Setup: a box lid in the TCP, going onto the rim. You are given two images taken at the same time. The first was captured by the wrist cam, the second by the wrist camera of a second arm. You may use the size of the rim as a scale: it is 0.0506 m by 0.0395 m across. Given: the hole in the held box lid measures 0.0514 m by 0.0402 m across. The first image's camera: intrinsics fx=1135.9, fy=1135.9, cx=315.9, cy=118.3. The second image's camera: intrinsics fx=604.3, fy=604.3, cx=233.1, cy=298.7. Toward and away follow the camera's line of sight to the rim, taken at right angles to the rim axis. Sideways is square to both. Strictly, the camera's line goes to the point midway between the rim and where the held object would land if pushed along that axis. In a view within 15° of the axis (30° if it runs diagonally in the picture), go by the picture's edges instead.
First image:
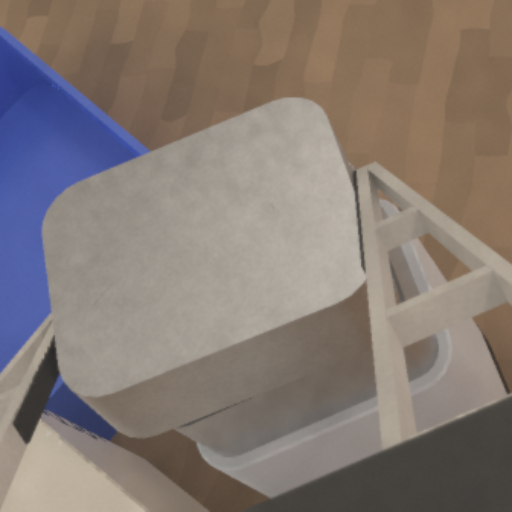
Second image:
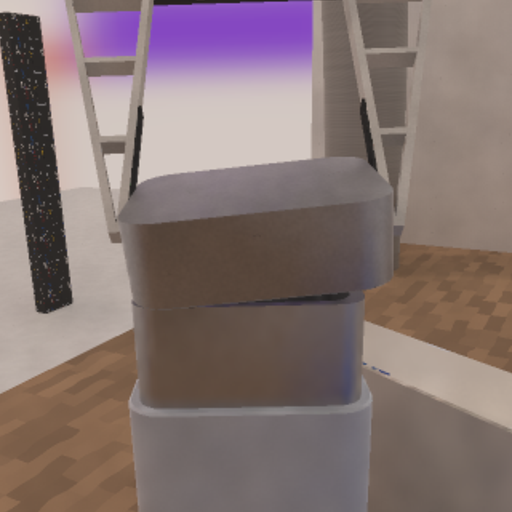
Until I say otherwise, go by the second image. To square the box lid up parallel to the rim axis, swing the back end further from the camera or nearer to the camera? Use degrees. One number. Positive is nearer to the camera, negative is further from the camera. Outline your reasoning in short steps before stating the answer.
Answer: Leading end at (259, 262)
10 mm back along its center line: (255, 221)
If it were straight, that would be at (258, 220)
The difference has a component of 0.8 px nearer to the camera
At about 0.81 px/mm, that's 0.8 / 0.81 = 1.0 mm
Its back end leans asin(1.0 / 10) = 6° that way, so its leading end points further from the camera
=> -6
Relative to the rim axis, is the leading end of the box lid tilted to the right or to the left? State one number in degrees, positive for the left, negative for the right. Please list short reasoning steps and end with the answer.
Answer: Leading end at (259, 262)
10 mm back along its center line: (255, 221)
If it were straight, that would be at (258, 220)
The difference has a component of 3.4 px to the left
At about 4.33 px/mm, that's 3.4 / 4.33 = 0.8 mm
Its back end leans asin(0.8 / 10) = 5° that way, so its leading end points to the right
=> -5
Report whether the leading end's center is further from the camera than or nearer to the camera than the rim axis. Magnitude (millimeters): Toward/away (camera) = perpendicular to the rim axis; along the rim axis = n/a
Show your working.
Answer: The second image: leading end at (259, 262), rim at (247, 279)
The first image: leading end at (234, 287), rim at (257, 287)
Let g be the gap along the axis, d the offset away from the second image's camera, and s the offset to the right in the second image
s ≈ 3.0 mm
In the second image it looks 4.1 mm out along the axis: 0.96 g + 0.28 d = 4.1
In the first image it looks 3.1 mm out along the axis: 0.51 g - 0.76 d + 0.39 s = 3.1
Solving: g = 4.2 mm, d = 0.3 mm
=> 0.3 mm further
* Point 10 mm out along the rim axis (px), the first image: (236, 267)
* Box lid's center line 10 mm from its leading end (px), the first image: (215, 261)
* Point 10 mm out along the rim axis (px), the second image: (246, 238)
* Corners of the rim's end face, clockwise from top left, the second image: (153, 261), (340, 257), (370, 303), (126, 309)
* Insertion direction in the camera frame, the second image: [0.03, 0.95, 0.31]
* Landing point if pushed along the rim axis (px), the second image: (259, 279)
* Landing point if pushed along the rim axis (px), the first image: (243, 295)
